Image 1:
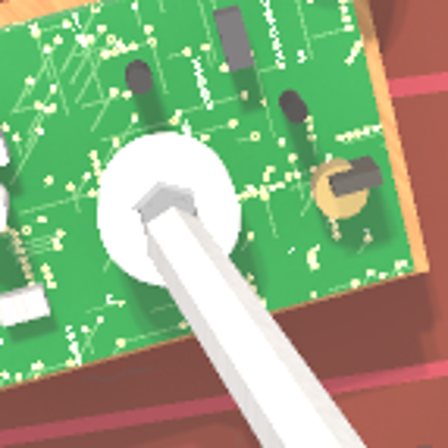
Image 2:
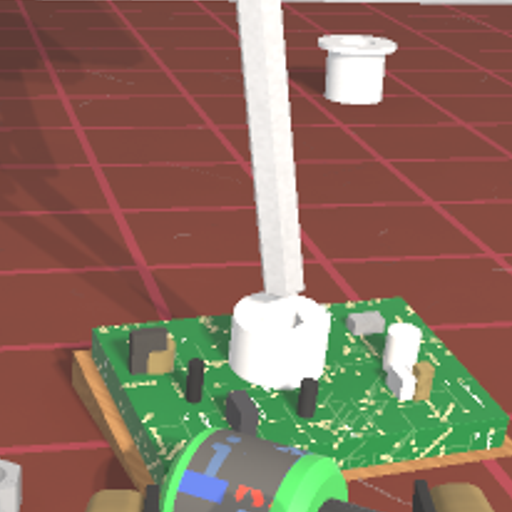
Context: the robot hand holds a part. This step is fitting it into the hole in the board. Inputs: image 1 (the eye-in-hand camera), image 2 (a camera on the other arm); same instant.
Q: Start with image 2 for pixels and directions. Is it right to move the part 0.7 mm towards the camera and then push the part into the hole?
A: No. Swing the part's rear end 11 deg right and 3 deg towards the camera, pivoting on its tip. Roll it 14 deg counterclockwise, as seen from its rear end. Then make that move, and push it straight in.

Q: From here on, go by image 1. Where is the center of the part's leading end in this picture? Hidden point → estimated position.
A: [172, 235]

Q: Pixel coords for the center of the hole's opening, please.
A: [170, 219]

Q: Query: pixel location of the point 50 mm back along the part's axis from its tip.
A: [287, 407]

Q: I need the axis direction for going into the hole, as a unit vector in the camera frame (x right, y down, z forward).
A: [-0.15, -0.35, 0.92]

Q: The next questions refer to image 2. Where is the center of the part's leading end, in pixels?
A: [284, 289]

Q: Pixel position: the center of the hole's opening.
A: [282, 314]

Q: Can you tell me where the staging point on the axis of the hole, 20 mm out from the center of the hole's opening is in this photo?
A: [294, 219]

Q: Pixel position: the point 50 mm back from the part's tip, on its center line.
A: [260, 22]

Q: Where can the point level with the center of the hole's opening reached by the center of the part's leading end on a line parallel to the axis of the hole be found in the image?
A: [281, 312]

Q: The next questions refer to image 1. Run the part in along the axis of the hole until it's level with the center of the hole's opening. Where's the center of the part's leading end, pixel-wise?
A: [171, 225]
